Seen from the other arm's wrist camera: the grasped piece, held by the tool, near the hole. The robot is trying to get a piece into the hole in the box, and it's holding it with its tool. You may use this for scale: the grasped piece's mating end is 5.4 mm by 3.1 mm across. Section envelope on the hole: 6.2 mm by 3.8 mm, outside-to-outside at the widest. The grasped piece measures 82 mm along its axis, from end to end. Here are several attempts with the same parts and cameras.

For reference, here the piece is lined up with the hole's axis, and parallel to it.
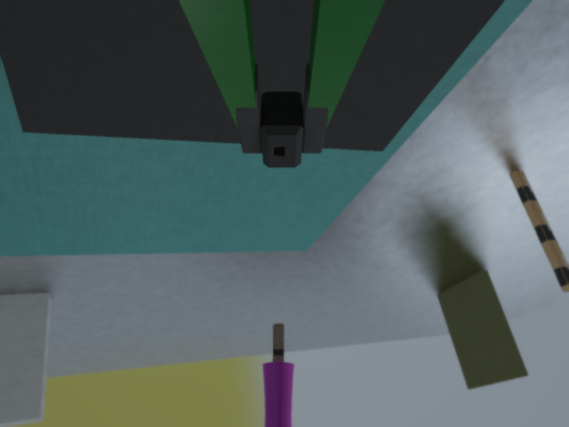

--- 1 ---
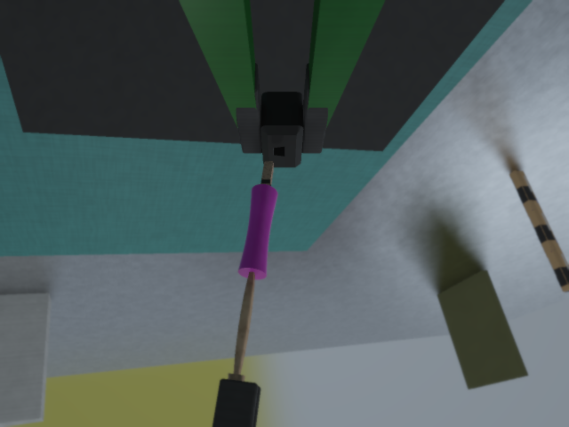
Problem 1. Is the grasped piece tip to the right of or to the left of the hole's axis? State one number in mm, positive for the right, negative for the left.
-3

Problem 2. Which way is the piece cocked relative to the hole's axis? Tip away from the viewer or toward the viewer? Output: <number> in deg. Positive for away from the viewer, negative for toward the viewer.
-2

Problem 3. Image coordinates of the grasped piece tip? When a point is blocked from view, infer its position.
(269, 164)
